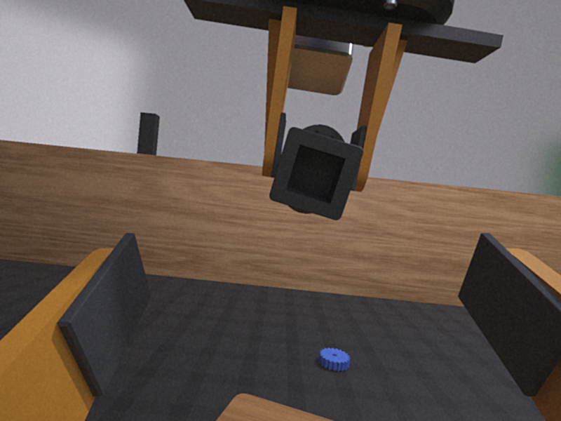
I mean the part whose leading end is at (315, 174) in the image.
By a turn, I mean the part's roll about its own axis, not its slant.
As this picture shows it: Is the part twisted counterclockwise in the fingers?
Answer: No
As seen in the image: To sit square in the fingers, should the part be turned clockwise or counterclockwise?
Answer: Counterclockwise
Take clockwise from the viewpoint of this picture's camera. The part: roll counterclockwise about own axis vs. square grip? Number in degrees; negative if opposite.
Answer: -8
